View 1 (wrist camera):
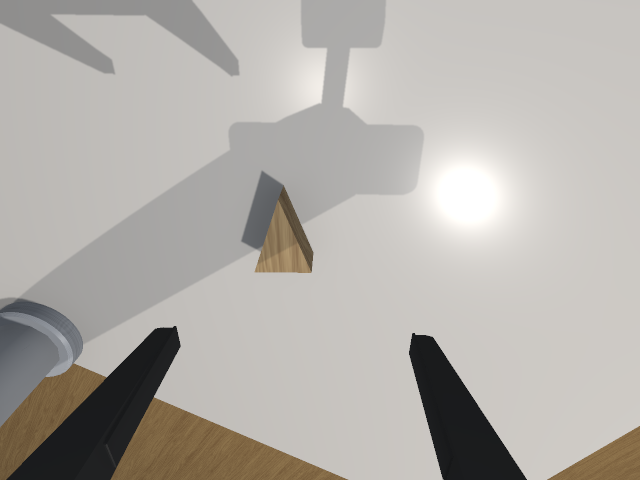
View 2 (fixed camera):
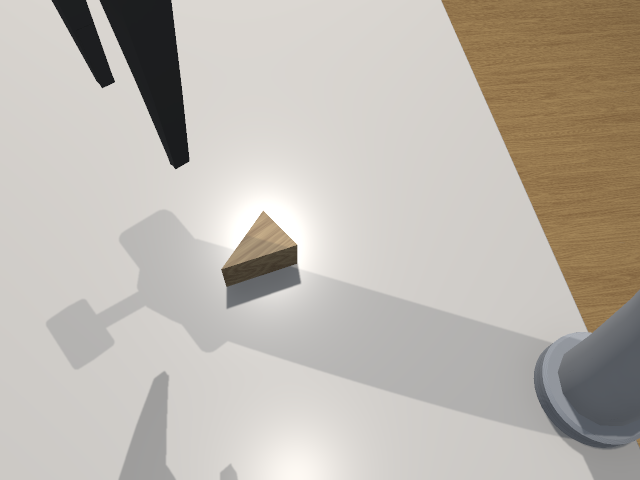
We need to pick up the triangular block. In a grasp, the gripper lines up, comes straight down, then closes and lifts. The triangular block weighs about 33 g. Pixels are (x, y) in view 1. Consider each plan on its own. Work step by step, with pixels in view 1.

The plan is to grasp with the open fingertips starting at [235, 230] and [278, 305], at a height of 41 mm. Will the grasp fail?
Way in: clear.
Between the pads: nothing. They close 6 mm short of it.
Answer: Yes.

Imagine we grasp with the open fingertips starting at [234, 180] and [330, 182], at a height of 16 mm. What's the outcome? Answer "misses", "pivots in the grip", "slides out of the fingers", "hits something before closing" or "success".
Way in: clear.
Between the pads: nothing. They close 4 mm to the side of it.
Answer: misses
